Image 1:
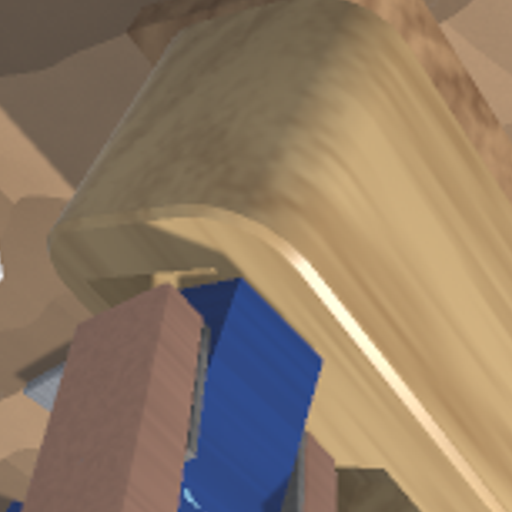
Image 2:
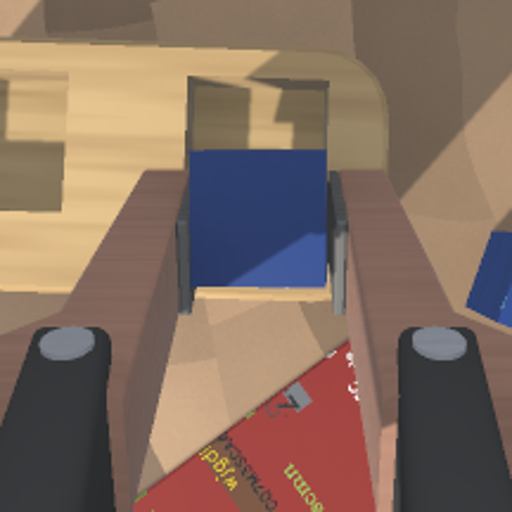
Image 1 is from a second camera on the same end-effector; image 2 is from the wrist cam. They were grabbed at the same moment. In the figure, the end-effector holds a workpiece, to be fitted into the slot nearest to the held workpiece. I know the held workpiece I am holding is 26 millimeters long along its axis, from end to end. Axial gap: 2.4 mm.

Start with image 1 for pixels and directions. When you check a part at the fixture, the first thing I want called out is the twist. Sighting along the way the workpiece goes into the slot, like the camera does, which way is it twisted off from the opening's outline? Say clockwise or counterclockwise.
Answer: counterclockwise
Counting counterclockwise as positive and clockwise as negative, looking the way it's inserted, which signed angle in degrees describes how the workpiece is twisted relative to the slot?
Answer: 2°
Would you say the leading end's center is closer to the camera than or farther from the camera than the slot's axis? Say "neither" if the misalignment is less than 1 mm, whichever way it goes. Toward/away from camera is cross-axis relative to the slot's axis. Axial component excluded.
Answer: closer
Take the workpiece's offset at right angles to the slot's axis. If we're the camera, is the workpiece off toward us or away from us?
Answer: toward us
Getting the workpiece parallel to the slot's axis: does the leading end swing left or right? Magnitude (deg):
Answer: right, 6°
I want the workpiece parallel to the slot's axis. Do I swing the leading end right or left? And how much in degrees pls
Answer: right, 6°
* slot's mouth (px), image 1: (197, 331)
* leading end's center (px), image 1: (228, 329)
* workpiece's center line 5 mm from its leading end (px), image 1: (216, 363)
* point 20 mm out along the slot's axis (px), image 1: (130, 462)
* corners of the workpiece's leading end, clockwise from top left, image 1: (134, 298), (240, 277), (323, 360), (217, 374)
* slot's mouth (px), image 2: (255, 148)
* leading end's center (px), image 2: (272, 204)
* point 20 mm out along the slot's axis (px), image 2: (251, 136)
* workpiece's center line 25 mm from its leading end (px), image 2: (258, 217)
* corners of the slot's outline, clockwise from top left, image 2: (187, 75), (329, 80), (324, 221), (181, 216)
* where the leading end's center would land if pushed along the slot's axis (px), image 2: (272, 204)
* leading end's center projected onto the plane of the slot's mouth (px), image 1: (236, 313)
